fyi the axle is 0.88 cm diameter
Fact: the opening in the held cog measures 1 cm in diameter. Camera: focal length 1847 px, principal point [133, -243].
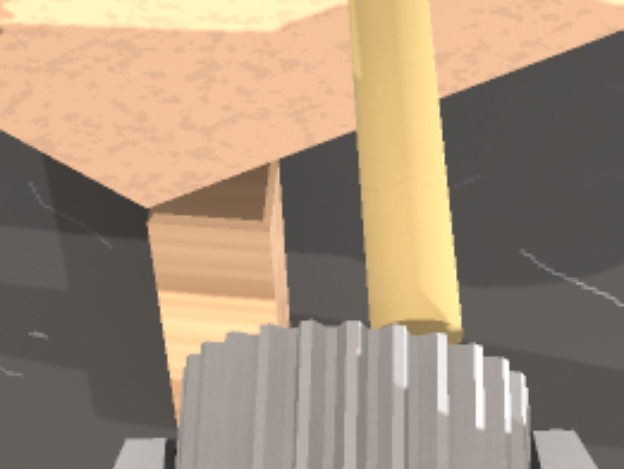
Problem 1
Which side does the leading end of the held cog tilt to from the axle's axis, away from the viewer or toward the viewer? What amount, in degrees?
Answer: 2° toward
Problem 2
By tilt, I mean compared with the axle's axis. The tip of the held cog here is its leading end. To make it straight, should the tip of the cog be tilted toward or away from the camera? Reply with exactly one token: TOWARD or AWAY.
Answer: AWAY
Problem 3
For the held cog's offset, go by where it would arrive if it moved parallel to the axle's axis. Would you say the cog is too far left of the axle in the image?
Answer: Yes
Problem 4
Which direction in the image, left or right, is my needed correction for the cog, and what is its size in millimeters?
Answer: Right, 6.4 mm
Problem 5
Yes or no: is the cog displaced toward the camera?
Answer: No
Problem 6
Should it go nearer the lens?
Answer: Yes
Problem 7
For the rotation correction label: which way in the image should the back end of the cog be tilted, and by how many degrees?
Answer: Right, 5°
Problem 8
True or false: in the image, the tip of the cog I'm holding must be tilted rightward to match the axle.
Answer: False
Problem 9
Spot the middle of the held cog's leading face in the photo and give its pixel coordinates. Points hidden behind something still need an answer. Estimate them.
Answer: [353, 383]
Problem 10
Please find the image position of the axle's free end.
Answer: [416, 337]
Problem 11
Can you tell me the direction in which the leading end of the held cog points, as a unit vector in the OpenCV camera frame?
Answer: [0.09, -0.80, 0.60]
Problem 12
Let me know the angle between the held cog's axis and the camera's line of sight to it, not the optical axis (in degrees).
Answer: 71
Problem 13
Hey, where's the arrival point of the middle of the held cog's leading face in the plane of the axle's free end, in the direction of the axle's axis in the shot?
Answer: [351, 357]
